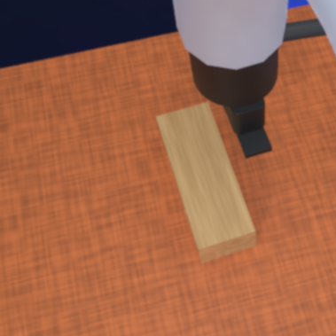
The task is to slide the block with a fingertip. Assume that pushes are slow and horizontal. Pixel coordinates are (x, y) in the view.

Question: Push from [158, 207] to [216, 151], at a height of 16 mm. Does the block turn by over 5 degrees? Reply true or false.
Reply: true
